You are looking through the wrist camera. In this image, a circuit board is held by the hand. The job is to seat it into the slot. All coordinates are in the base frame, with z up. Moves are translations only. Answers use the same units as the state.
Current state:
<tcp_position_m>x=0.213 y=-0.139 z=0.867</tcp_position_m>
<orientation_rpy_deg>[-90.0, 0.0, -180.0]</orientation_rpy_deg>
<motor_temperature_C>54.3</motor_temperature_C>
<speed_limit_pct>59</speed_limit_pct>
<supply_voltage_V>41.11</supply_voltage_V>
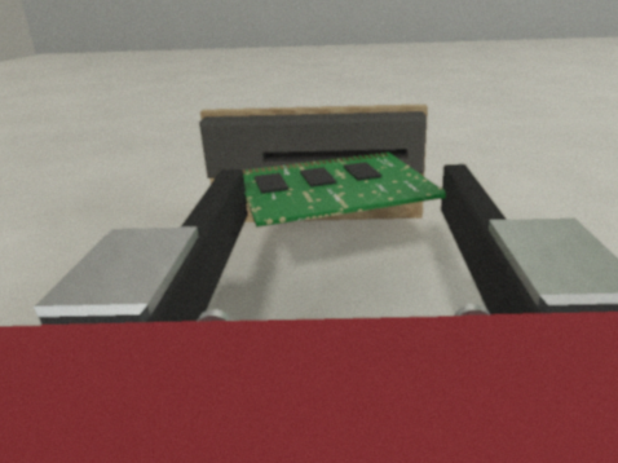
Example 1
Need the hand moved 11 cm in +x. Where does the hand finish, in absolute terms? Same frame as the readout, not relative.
x=0.323 y=-0.139 z=0.867
